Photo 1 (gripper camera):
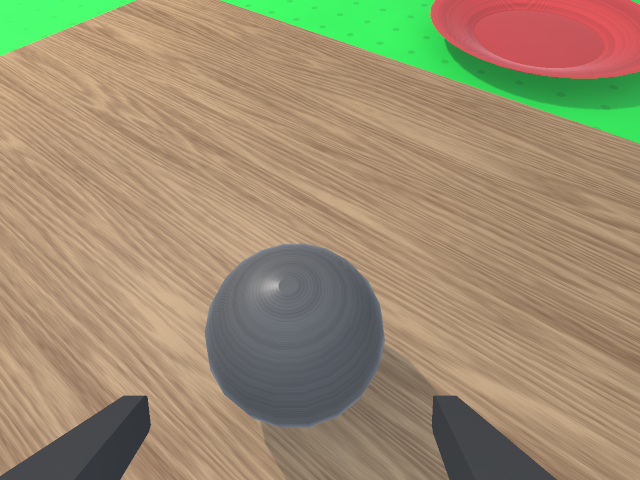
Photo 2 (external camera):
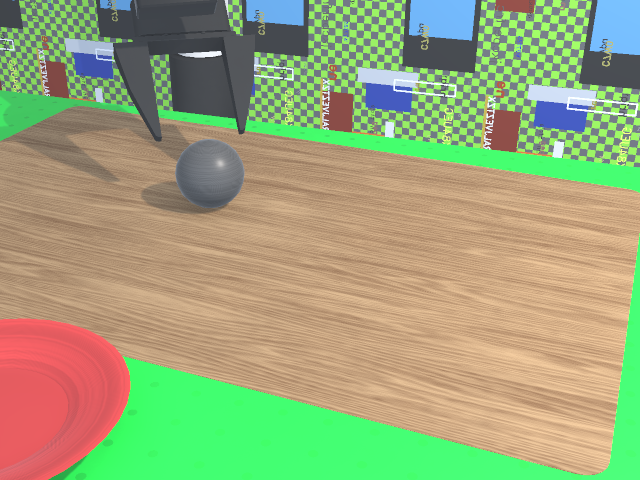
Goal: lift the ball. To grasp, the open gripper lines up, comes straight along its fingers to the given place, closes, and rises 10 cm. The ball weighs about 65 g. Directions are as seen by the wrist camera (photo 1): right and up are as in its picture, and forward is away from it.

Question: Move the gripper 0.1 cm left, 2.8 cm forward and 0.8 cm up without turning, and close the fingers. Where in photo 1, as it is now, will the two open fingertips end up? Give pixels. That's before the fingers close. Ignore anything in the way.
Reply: [184, 345] and [403, 344]

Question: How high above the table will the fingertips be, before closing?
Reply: 3.6 cm

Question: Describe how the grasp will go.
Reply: It's held firmly, and lifts cleanly.
